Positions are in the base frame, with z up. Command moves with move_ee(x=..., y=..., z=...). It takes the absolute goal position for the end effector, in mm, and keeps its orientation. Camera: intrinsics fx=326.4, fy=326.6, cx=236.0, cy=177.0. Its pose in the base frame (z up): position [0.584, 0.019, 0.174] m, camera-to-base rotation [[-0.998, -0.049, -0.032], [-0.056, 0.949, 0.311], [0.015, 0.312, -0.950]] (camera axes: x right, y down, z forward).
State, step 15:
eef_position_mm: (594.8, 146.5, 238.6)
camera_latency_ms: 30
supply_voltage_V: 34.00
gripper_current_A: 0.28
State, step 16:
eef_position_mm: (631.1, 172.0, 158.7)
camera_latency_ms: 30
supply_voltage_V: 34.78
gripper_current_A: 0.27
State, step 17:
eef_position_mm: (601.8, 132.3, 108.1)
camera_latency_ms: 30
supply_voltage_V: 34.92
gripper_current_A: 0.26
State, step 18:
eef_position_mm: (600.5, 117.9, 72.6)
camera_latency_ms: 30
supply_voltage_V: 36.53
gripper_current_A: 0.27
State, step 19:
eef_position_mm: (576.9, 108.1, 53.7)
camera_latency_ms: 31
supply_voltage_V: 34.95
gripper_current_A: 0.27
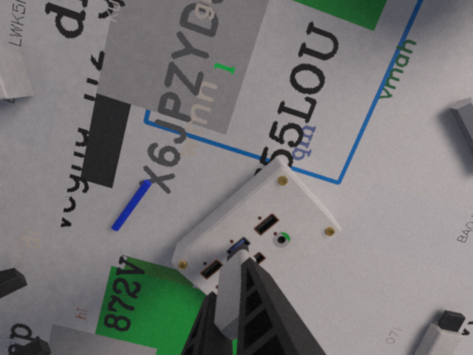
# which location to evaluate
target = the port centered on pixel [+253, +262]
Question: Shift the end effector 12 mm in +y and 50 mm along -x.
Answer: move_ee(x=526.9, y=120.1, z=53.7)

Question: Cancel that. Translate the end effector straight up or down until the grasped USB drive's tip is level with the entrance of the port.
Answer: move_ee(x=576.9, y=108.1, z=48.9)

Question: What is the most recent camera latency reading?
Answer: 31 ms
